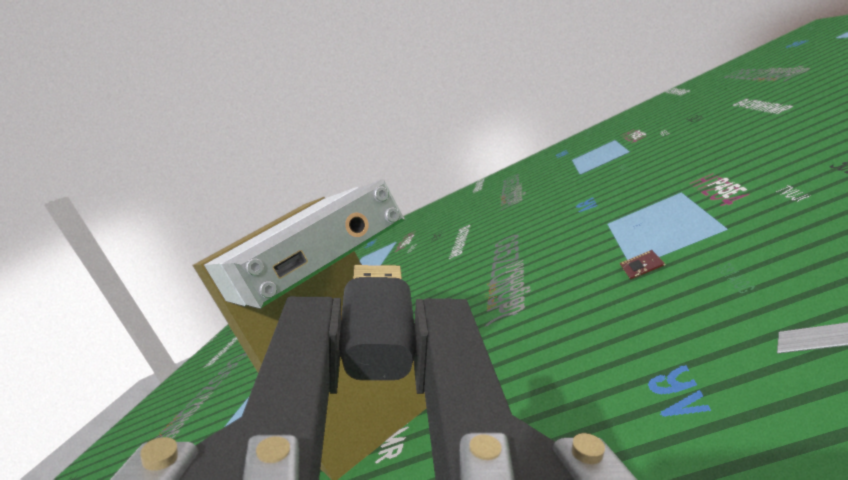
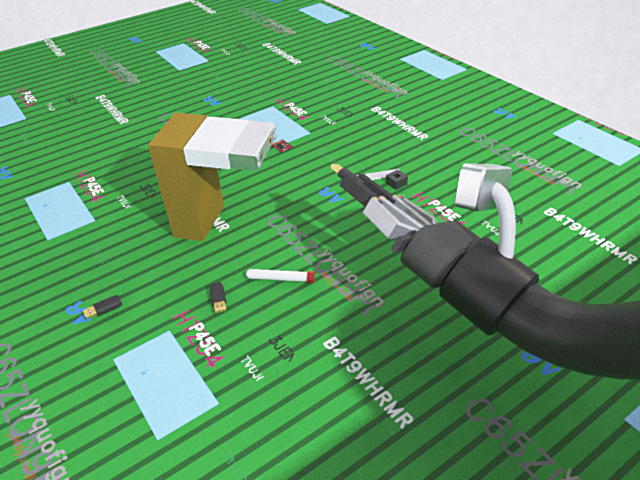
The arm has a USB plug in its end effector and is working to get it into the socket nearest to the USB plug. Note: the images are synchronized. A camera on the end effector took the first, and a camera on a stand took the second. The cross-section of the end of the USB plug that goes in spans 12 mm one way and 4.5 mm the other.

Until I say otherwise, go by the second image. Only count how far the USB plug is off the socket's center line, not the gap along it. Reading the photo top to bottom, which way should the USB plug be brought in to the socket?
Toward the top

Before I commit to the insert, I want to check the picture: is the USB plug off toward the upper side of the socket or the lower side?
It's off toward the lower side in the picture.

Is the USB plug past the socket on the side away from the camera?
Yes

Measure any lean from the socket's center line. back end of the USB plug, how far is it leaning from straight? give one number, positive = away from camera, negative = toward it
-21°

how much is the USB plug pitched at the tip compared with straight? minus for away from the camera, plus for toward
-21°

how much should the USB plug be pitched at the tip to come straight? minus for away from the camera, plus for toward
+21°

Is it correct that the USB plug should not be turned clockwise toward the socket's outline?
Yes

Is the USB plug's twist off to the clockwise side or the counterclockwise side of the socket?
clockwise

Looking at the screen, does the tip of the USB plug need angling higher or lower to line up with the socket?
Lower

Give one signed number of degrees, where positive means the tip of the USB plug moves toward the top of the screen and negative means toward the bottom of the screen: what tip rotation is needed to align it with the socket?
-28

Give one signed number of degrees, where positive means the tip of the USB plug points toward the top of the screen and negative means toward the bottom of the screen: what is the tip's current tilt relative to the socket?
28
